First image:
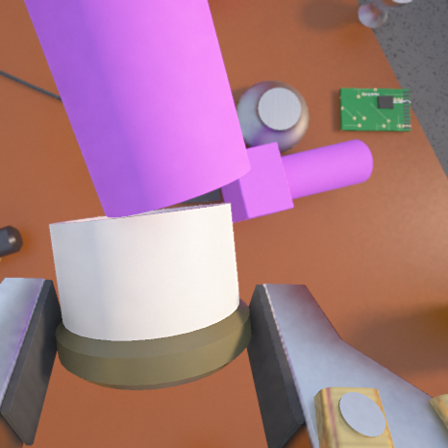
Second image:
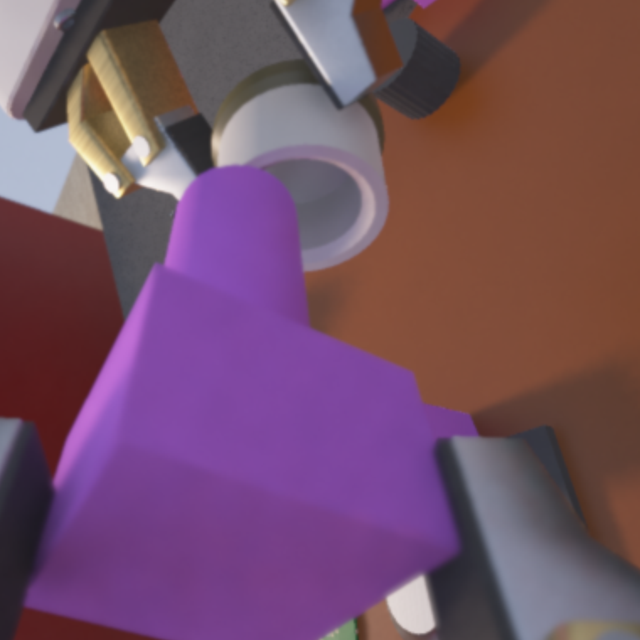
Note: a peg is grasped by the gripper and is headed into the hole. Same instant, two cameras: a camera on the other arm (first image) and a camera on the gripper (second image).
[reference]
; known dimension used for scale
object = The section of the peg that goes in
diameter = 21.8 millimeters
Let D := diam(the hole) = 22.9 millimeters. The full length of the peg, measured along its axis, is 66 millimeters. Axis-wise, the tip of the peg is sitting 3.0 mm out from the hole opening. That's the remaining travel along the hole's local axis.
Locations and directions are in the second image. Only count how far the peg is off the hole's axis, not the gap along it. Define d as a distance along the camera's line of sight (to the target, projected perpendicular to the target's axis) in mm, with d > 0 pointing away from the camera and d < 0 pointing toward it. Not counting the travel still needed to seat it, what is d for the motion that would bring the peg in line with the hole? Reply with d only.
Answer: 1.9
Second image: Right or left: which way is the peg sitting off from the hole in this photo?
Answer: left
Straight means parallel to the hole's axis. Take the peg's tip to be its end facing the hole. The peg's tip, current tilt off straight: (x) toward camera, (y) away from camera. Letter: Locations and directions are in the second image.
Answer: y
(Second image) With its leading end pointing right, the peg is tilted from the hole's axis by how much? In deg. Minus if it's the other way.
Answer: -1
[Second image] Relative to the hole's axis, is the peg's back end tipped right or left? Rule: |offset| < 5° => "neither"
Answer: neither
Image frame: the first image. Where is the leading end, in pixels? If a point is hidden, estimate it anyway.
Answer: (175, 190)
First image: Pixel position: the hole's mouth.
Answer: (140, 213)
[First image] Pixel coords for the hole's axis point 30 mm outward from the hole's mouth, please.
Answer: (119, 40)
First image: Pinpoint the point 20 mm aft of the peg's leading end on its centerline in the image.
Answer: (130, 48)
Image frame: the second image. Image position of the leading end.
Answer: (236, 222)
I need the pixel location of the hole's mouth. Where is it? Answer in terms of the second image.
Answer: (300, 216)
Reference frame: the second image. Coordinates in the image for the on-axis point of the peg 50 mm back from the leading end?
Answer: (225, 442)
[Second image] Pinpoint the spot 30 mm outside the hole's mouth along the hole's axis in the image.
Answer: (307, 353)
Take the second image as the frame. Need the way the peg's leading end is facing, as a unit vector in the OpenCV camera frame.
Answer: [0.04, -0.65, 0.76]
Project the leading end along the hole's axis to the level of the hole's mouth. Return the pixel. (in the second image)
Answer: (236, 210)
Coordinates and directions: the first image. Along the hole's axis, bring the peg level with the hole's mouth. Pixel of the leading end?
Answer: (177, 210)
